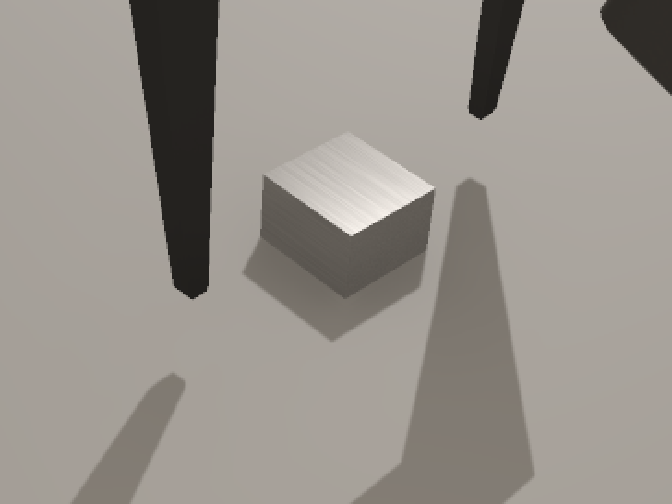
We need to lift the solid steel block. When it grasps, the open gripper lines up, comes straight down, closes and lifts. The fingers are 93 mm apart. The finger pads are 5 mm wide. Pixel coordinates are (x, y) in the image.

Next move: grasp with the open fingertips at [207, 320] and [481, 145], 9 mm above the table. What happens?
It's held firmly, and lifts cleanly.
